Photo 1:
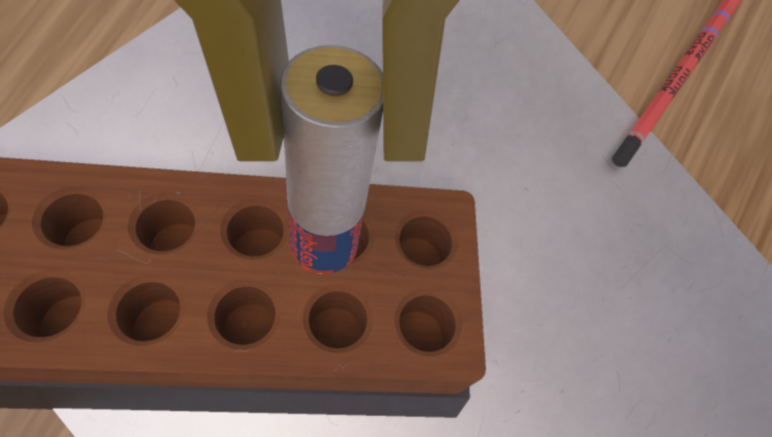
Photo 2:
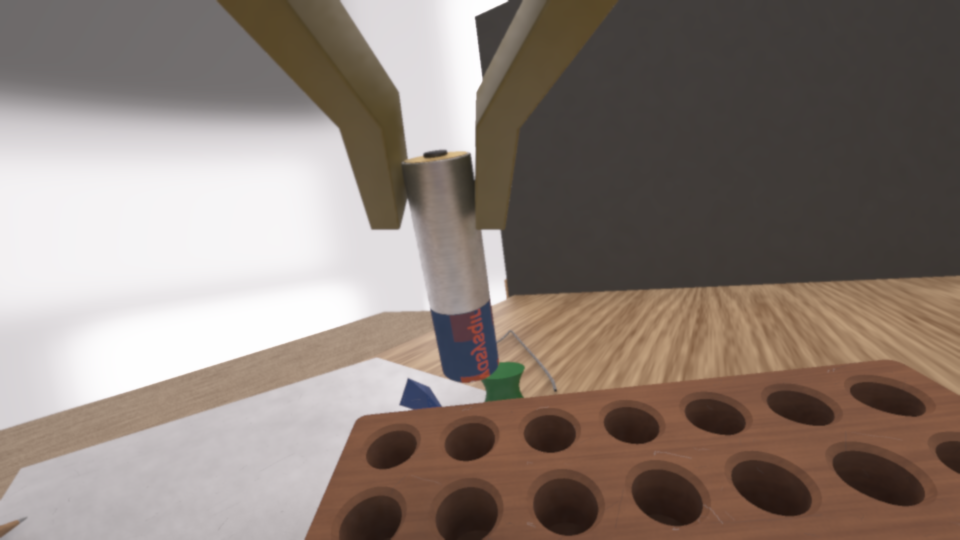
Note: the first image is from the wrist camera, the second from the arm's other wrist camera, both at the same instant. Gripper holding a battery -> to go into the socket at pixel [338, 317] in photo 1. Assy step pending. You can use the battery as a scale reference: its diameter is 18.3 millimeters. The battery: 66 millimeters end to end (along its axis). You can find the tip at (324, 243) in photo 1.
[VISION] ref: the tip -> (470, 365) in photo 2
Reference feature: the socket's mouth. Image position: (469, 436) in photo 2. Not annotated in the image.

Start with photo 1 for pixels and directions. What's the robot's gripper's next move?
Swing the battery's tail end 2° toward the viewer, pivoting on its tip. Move the battery 7.0 mm to the right and 9.6 mm toward the viewer. Then slide it straight in.
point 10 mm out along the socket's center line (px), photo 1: (340, 308)
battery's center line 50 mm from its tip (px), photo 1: (331, 134)
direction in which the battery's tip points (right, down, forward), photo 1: [-0.13, 0.47, 0.88]
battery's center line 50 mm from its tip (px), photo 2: (445, 213)
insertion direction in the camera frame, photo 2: [0.13, 0.93, 0.34]
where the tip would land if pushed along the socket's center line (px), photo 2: (485, 456)
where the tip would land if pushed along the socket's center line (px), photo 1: (320, 287)
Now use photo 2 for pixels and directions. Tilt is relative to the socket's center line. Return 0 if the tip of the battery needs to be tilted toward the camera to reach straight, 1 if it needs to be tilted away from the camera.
0
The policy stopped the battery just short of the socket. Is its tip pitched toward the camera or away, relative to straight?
Its tip is pitched away from the camera.
